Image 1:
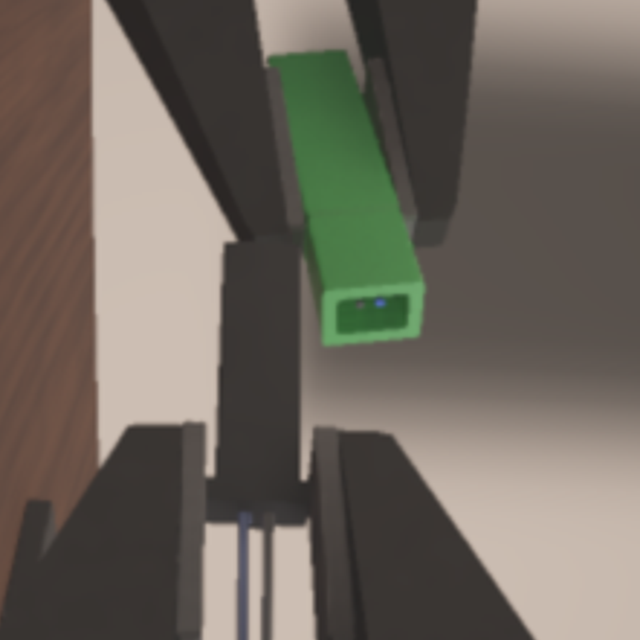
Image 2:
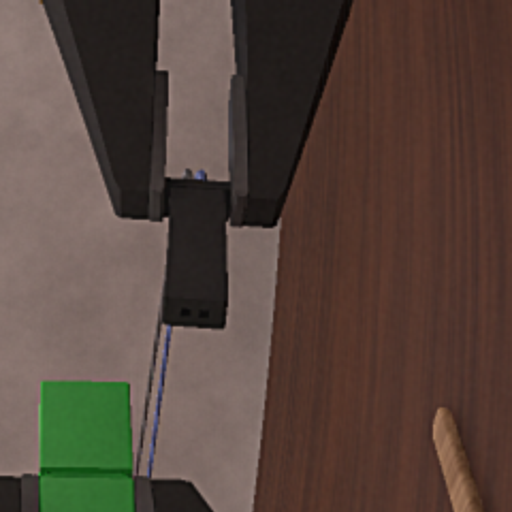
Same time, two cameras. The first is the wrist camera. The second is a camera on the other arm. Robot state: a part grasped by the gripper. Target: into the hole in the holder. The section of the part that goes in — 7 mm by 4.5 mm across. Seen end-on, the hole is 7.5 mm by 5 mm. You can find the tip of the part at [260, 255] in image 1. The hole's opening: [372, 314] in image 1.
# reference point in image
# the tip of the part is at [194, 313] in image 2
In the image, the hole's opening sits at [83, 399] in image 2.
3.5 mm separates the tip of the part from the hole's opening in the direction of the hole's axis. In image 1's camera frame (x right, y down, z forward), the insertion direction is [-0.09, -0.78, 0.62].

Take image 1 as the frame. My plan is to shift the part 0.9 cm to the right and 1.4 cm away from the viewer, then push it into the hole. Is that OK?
Not yet. Swing the part's tail end 9.9 degrees to the right and 11.3 degrees toward the viewer, pivoting on its tip. Roll it 4.5 degrees anticlockwise, as seen from its tail end. Then make that move, and slide it straight in.
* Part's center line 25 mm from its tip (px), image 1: [256, 508]
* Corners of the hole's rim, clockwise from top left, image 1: [336, 299], [410, 292], [407, 328], [335, 335]
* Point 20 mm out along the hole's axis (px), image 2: [81, 271]
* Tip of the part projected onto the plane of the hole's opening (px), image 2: [197, 338]
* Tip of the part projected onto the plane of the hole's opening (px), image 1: [256, 230]
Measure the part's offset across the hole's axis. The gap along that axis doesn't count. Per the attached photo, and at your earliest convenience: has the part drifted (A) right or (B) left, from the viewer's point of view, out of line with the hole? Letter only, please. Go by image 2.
A
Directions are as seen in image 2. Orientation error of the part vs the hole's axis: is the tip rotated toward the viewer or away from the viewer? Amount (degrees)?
Toward, 13.8 degrees
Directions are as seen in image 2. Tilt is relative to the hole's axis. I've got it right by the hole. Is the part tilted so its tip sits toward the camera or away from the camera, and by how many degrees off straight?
Tip toward the camera, 13.8°
